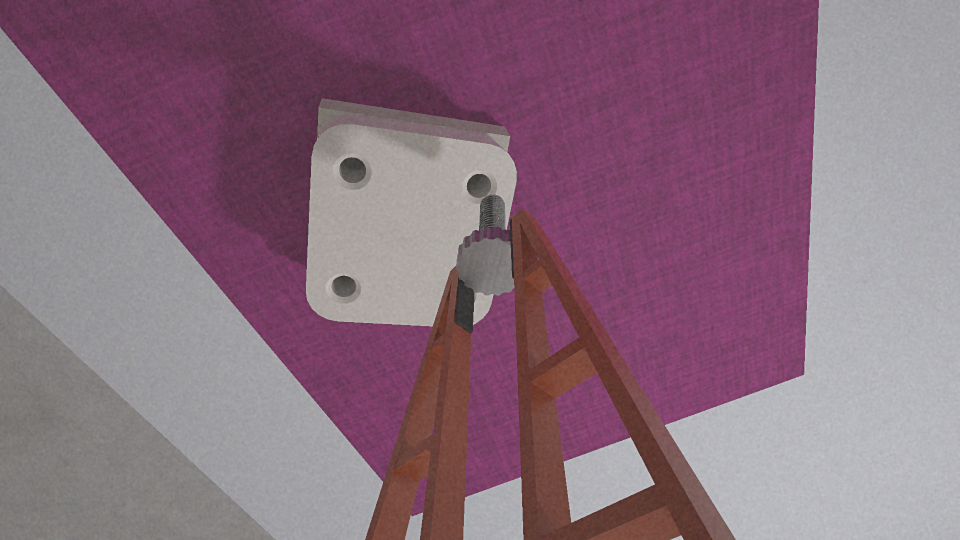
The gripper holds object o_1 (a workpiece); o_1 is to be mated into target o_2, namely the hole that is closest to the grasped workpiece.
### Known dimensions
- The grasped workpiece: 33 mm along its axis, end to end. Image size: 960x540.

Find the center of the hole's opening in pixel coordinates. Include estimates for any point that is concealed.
(479, 187)

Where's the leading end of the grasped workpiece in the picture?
(492, 204)

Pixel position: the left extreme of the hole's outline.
(467, 188)

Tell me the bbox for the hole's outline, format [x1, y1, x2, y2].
[467, 175, 492, 199]

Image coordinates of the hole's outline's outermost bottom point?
(479, 199)

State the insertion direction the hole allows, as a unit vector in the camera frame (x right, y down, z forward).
[-0.19, -0.42, 0.89]

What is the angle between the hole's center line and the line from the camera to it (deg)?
19°

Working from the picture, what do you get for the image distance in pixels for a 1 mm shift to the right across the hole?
2.8

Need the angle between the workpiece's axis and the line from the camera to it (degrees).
30°

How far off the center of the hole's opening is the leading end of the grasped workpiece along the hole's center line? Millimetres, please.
20.4 mm

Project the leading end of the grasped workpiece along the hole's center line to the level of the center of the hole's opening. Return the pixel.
(480, 186)

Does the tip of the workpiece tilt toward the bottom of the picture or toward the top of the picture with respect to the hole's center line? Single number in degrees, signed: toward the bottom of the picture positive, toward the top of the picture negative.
-12

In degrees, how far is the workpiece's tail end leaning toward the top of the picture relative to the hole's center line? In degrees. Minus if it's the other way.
-12

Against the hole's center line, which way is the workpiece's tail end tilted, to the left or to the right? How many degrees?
Left, 12°

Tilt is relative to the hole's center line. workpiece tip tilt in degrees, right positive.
12

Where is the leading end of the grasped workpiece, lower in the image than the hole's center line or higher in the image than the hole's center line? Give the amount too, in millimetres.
Higher, 0.2 mm
